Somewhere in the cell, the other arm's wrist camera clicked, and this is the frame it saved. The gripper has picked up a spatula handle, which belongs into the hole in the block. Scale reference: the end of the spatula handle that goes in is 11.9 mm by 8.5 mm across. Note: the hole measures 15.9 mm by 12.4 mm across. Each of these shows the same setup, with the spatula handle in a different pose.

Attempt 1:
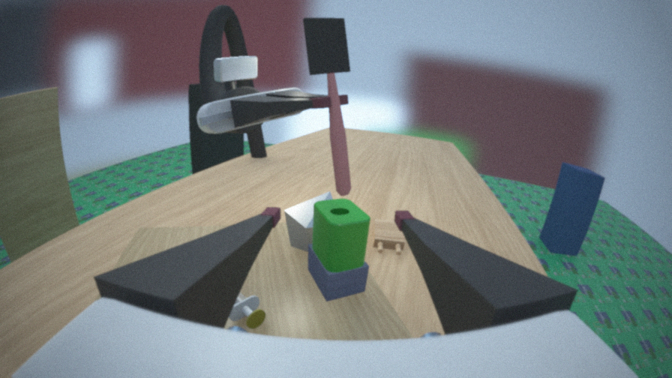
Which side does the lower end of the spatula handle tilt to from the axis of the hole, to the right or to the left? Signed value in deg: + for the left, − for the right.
-10
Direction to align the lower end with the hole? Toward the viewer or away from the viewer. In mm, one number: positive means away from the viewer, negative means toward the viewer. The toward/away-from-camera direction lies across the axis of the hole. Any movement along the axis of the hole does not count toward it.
4
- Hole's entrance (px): [339, 211]

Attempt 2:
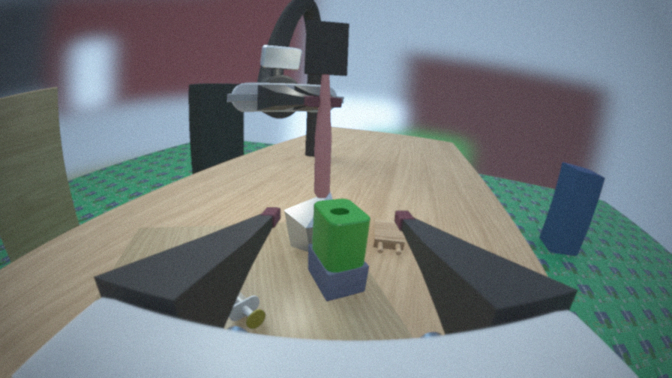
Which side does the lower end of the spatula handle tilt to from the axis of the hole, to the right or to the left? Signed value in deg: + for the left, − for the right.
-2
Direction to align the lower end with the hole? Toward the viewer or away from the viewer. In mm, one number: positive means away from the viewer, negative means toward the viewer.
7
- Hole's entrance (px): [339, 211]

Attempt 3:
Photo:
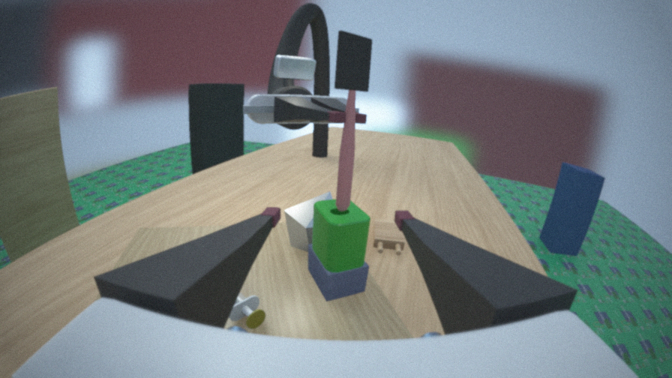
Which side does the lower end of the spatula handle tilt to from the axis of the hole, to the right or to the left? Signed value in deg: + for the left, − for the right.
0
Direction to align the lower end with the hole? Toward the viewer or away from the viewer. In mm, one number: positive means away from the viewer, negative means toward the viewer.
4
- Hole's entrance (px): [339, 211]

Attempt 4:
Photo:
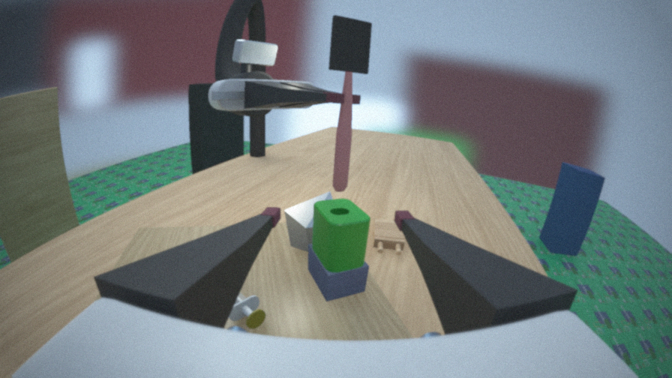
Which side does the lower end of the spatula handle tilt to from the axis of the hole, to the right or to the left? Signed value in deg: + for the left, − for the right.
0
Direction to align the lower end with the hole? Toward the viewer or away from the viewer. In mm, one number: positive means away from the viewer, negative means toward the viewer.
-1
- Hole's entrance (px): [339, 211]

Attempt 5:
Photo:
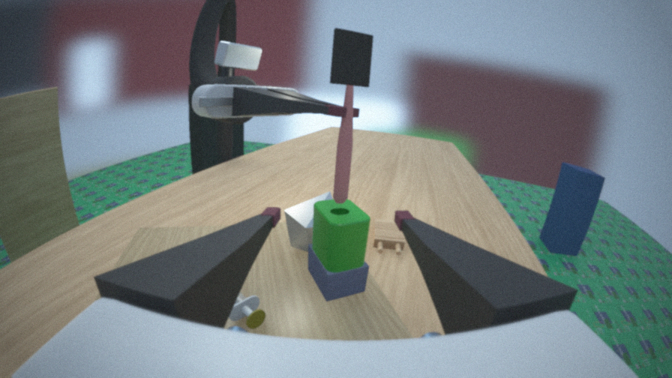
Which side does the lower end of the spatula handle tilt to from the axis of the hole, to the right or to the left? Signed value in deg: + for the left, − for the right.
0
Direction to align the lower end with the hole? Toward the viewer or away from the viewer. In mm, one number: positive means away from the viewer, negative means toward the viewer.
0
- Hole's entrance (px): [339, 211]

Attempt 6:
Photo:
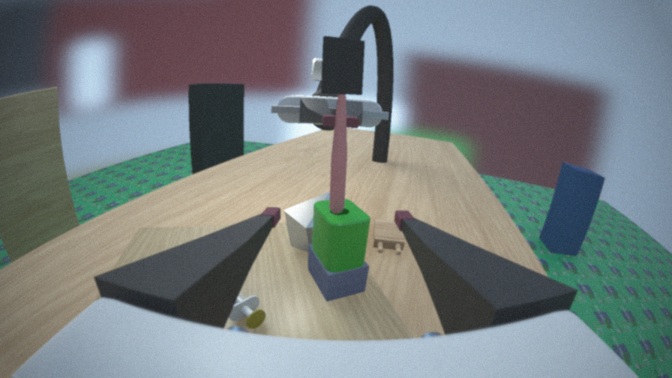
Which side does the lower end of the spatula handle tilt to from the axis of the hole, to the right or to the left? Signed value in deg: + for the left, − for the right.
-2
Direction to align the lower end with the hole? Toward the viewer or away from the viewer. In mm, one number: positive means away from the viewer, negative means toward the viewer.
3
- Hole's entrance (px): [339, 211]

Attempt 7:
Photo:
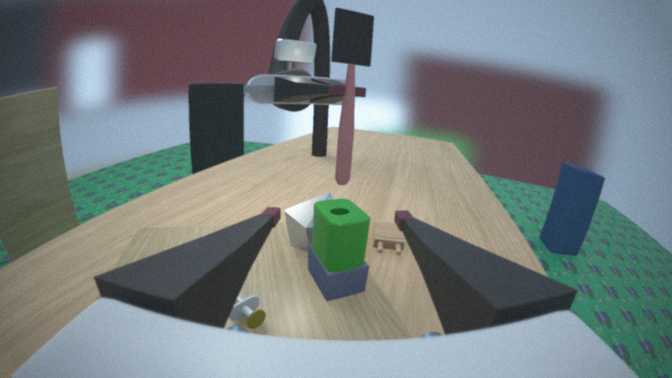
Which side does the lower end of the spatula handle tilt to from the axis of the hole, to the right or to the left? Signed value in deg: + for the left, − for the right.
0
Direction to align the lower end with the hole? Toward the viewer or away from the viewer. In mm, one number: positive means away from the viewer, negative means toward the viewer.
0
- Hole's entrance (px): [339, 211]

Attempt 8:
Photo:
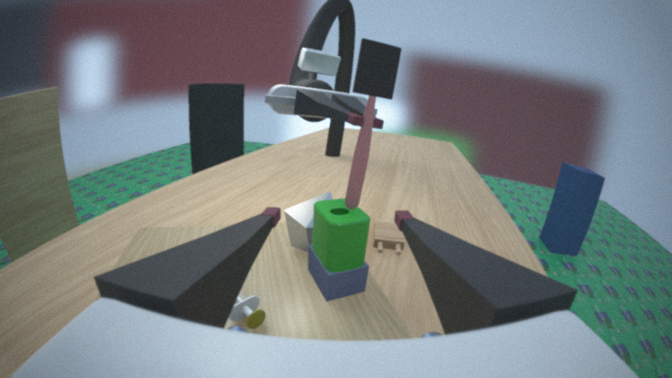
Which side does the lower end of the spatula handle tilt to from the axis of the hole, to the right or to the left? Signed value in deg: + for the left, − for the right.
5
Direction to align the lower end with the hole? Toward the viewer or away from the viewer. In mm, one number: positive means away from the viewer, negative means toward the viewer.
-5
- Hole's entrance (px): [339, 211]
